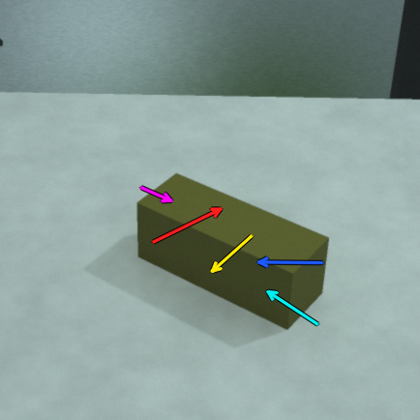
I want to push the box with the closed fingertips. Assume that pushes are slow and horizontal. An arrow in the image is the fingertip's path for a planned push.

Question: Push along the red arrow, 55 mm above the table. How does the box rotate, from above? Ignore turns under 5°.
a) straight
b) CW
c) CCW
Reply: b
